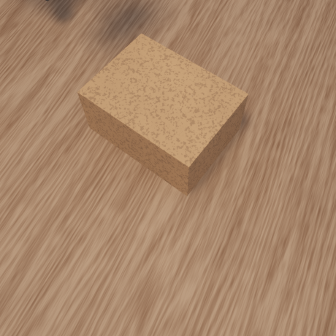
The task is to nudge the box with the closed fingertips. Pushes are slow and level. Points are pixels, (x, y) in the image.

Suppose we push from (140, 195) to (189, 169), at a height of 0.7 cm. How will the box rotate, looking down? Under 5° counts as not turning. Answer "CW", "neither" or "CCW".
CCW
